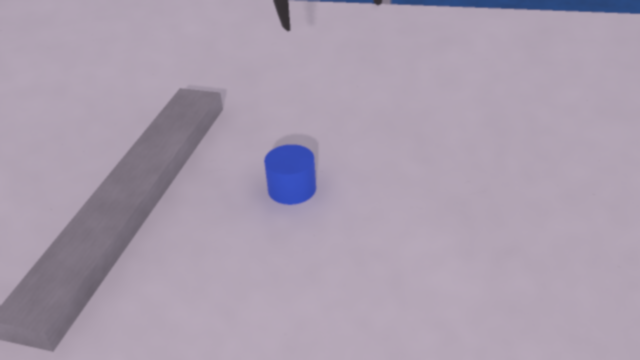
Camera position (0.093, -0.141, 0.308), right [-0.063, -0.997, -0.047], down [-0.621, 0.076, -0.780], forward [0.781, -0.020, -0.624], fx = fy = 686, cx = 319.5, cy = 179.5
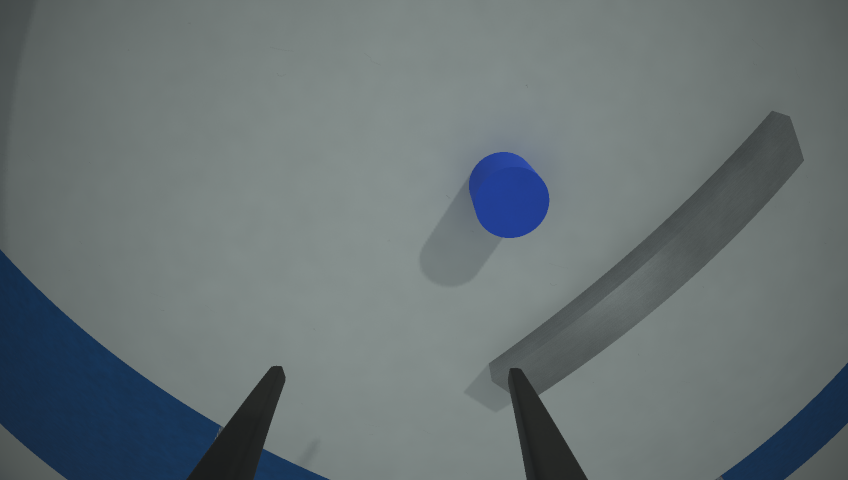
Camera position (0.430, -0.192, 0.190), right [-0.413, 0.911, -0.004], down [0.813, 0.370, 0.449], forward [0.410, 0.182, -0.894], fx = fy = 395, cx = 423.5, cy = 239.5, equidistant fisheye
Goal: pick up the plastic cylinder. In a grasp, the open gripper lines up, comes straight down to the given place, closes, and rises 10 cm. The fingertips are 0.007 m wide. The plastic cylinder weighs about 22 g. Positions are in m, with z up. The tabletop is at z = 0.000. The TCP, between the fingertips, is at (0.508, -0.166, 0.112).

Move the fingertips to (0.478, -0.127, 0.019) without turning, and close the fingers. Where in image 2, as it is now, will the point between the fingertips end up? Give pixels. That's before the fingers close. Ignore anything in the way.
(508, 211)

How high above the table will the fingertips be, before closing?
0.019 m

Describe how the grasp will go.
It's held firmly, and lifts cleanly.
